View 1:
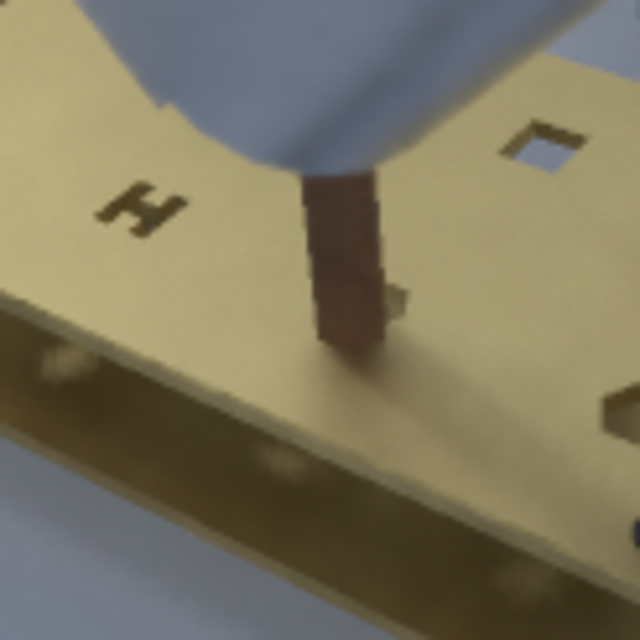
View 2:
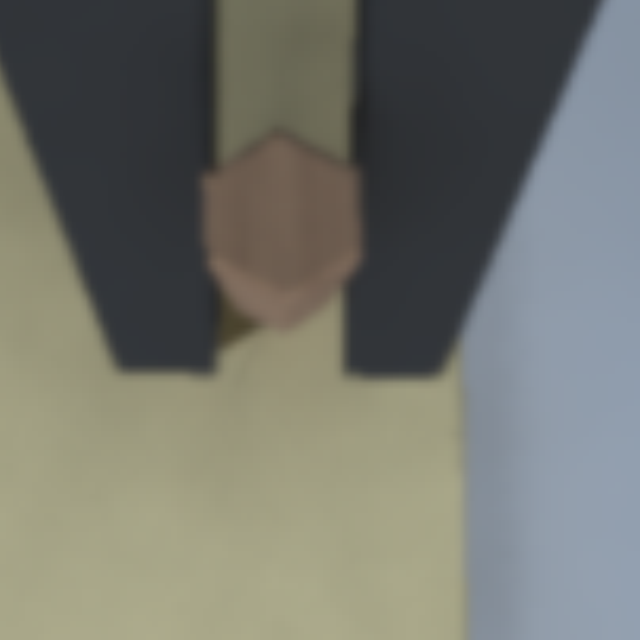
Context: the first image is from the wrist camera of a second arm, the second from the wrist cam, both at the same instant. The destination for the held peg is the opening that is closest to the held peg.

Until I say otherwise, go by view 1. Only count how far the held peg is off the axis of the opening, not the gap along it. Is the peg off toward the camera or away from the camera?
toward the camera
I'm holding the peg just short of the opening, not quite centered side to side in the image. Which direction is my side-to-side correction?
Rightward.
